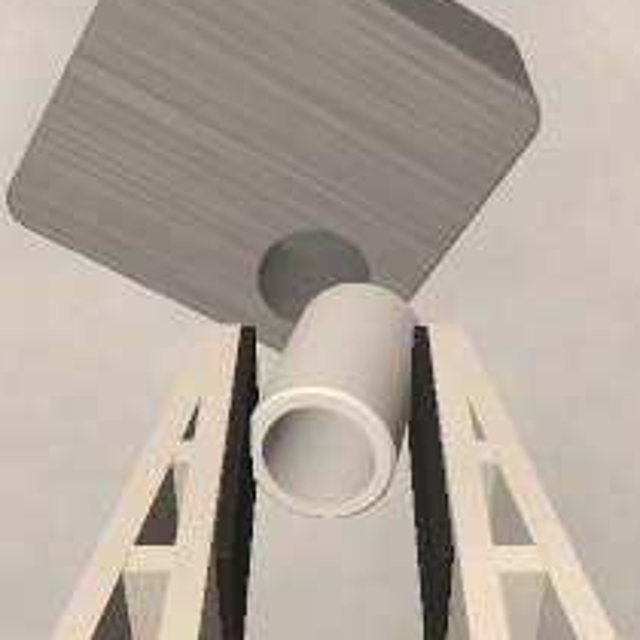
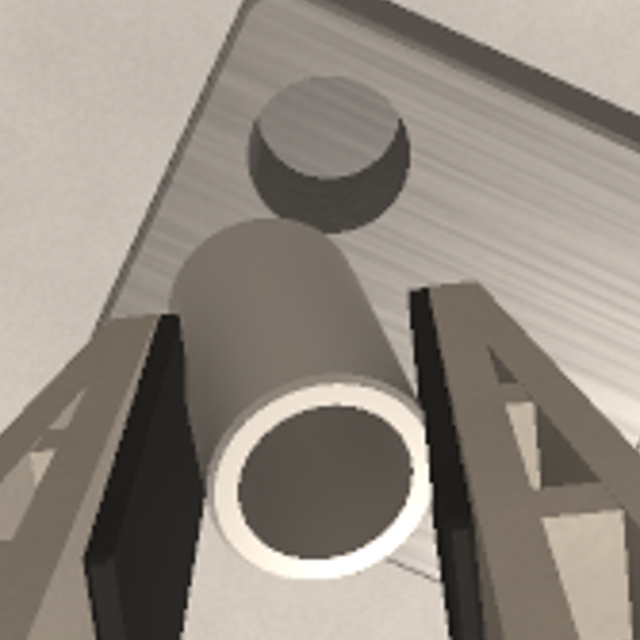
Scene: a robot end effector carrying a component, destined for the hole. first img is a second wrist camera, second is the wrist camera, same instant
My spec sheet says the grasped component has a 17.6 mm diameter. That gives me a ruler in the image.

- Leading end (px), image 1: [360, 343]
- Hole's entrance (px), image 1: [314, 280]
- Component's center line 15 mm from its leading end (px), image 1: [340, 397]
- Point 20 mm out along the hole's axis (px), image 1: [312, 353]
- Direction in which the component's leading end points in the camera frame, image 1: [0.19, -0.48, 0.86]
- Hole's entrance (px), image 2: [328, 155]
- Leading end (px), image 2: [263, 305]
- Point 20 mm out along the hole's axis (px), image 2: [328, 208]
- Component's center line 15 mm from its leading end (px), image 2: [292, 387]
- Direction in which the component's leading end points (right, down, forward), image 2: [-0.18, -0.32, 0.93]
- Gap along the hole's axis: 26.9 mm
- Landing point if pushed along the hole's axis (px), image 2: [274, 218]
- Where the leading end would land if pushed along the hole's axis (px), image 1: [357, 243]

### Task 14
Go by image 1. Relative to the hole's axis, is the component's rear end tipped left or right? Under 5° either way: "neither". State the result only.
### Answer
Left

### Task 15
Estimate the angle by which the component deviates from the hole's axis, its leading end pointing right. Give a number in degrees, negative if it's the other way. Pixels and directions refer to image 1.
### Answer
11

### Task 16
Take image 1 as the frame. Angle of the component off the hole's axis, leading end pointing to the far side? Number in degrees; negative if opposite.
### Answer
8

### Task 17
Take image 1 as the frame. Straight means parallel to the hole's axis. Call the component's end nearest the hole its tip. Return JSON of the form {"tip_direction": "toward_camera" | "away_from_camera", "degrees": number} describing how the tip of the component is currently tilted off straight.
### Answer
{"tip_direction": "away_from_camera", "degrees": 8}

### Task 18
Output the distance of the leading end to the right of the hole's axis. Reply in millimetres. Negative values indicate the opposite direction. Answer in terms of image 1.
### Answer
6.8

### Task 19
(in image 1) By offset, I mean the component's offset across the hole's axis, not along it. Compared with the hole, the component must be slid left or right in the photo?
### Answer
Left

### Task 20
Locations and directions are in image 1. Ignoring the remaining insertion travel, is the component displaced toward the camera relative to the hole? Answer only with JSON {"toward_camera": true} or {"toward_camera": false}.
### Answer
{"toward_camera": true}

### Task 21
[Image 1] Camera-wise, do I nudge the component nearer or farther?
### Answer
farther
